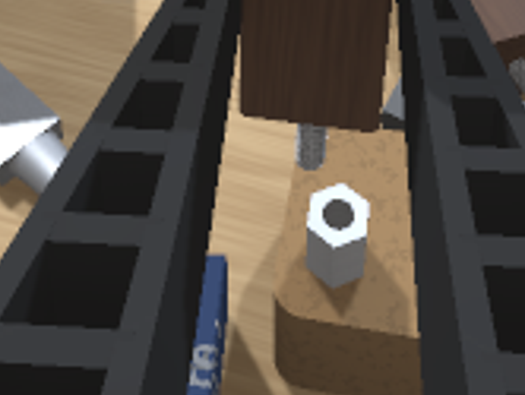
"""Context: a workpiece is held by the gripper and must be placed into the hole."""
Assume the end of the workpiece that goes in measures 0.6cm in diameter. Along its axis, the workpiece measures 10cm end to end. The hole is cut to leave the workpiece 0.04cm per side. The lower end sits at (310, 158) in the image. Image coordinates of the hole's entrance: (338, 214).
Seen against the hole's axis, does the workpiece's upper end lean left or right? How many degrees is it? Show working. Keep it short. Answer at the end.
Lower end at (310, 158)
30 mm back along its center line: (317, 38)
If it were straight, that would be at (313, 44)
The difference has a component of 3.7 px right
At about 5.5 px/mm, that's 3.7 / 5.5 = 0.7 mm
Its upper end leans asin(0.7 / 30) = 1° that way, so its lower end points left
Answer: 1° right
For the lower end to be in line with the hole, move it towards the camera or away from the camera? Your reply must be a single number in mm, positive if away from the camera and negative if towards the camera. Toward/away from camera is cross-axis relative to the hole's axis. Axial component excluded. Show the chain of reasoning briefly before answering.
Lower end at (310, 158), hole at (338, 214)
Gap along the axis ≈ 20.7 mm
Pushed straight in, it lands at (308, 228)
Its miss has a component of 16.2 px towards the camera
Scale that way ≈ 4.67 px/mm
Offset = 16.2 / 4.67 = 3.5 mm
Answer: 3.5
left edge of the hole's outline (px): (322, 213)
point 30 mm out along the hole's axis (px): (343, 111)
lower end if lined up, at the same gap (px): (341, 145)
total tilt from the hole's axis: 3°
